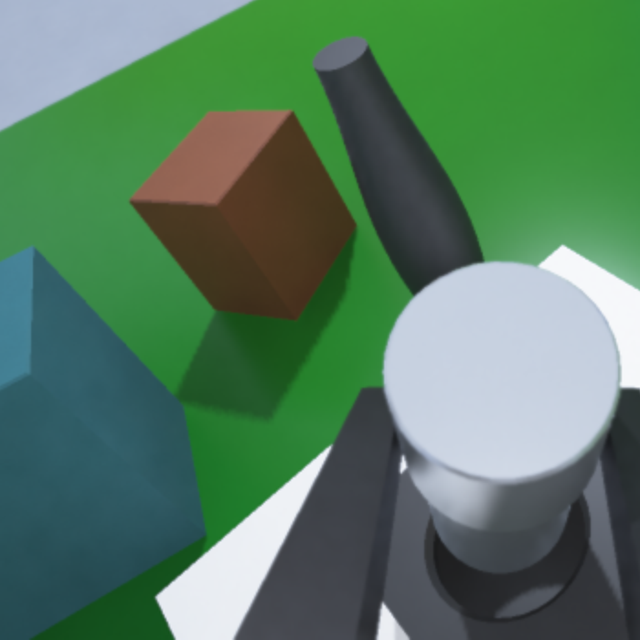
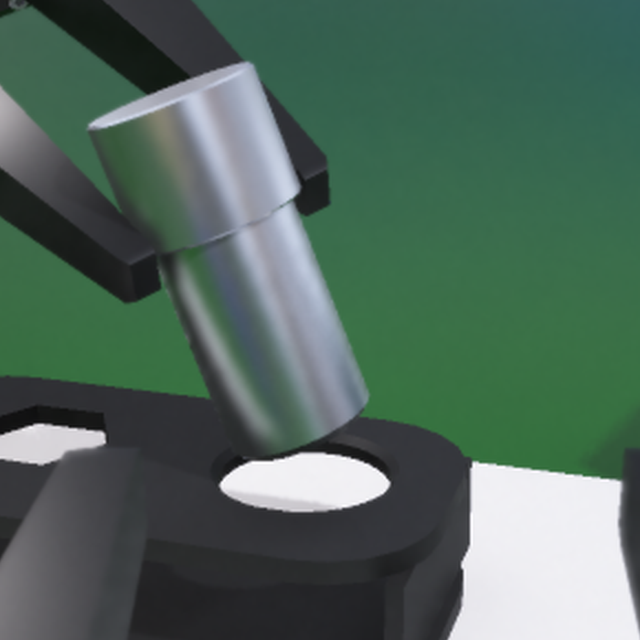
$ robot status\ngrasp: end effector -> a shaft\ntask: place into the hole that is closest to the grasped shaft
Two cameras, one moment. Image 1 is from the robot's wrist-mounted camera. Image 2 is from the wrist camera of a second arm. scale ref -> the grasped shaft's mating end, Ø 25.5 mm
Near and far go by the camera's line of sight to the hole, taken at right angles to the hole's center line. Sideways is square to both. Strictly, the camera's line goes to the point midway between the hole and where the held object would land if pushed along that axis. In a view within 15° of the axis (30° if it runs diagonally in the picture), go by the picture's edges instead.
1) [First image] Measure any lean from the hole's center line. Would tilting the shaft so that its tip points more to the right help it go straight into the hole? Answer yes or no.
yes
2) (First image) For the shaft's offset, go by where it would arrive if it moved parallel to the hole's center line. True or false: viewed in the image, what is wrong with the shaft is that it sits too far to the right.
True
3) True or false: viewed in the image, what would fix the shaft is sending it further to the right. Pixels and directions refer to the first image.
False
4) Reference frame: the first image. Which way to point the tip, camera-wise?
Toward the camera.
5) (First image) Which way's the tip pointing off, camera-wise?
Away from the camera.
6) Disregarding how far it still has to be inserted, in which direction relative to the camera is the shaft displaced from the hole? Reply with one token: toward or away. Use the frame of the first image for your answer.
away
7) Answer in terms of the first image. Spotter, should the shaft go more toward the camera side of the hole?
Yes
